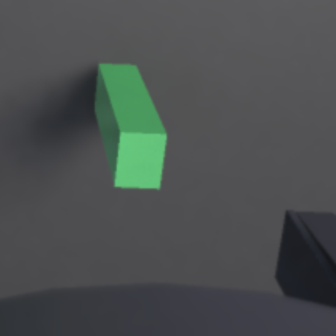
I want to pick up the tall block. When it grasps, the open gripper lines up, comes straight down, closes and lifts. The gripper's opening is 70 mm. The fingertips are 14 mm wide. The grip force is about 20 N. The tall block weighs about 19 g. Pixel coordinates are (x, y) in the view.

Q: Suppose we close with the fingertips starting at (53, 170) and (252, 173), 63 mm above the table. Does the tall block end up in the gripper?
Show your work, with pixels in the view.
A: Way in: clear.
Between the pads: nothing. They close 3 mm short of it.
Answer: No
